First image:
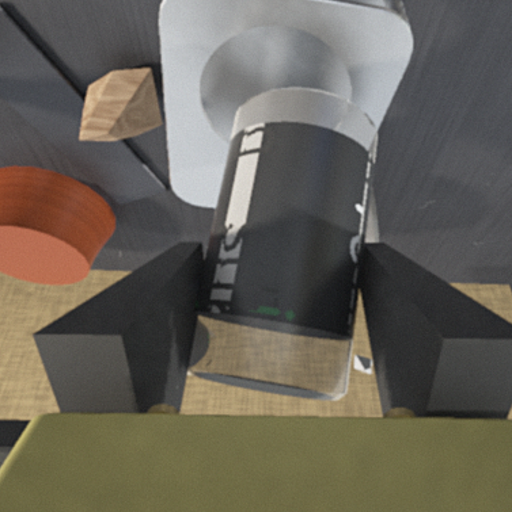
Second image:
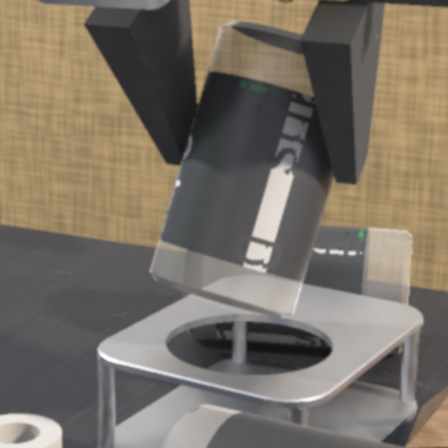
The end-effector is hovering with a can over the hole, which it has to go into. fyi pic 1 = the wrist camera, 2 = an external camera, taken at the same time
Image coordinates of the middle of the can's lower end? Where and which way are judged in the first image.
x=305, y=128
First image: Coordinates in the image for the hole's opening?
x=274, y=101
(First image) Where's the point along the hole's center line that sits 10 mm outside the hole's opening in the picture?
x=274, y=121
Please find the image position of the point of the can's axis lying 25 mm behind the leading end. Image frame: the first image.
x=293, y=202
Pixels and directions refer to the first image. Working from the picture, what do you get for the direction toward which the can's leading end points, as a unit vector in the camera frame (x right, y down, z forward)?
[0.17, -0.96, 0.24]
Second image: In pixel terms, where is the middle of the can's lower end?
x=220, y=298
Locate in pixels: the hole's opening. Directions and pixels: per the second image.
x=249, y=342
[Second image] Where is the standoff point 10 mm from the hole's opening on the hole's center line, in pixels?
x=250, y=310
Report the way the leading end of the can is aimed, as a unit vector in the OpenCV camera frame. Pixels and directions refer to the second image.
[-0.28, 0.96, 0.03]
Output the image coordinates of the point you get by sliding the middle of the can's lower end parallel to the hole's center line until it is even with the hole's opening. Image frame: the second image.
x=219, y=337
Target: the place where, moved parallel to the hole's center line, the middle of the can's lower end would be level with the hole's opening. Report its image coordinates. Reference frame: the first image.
x=304, y=104
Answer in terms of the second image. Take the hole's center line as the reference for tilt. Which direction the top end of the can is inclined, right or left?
It is inclined to the right.
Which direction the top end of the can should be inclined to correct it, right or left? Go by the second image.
It should be inclined to the left.
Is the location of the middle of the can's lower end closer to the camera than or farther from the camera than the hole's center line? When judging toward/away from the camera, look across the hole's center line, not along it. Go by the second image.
Farther
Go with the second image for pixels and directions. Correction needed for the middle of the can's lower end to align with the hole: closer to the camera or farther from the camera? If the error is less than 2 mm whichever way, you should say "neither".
Closer
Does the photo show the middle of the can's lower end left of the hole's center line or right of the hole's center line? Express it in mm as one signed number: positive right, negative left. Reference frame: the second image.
-9.0
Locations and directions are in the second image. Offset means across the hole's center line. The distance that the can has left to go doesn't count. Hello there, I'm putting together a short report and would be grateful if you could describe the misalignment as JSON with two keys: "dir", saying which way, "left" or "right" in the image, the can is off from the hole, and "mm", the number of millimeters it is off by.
{"dir": "left", "mm": 9.0}
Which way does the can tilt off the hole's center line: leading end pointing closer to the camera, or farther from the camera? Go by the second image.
Closer
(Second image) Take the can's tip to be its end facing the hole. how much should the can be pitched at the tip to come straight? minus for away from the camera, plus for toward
-16°
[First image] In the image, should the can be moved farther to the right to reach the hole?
No
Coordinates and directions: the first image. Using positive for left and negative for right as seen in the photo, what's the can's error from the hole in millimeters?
-9.8 mm
